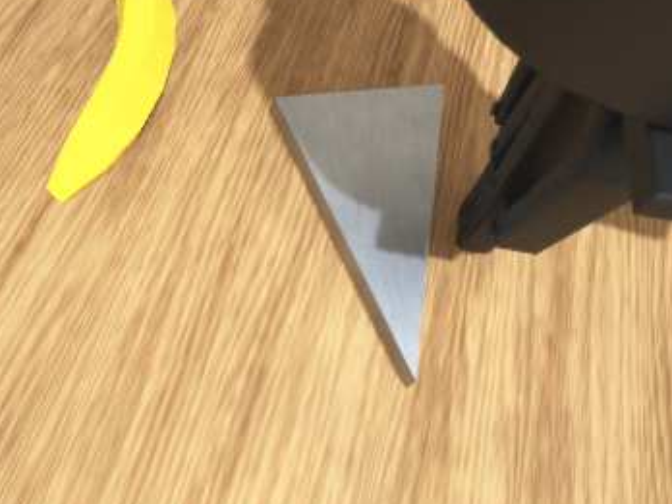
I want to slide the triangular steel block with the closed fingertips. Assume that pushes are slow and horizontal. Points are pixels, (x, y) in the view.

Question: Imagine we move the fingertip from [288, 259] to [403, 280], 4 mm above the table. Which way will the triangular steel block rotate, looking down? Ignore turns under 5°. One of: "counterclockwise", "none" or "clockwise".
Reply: counterclockwise

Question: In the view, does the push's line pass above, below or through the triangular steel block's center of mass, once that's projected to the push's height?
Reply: Below it

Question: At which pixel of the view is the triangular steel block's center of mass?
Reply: [372, 180]
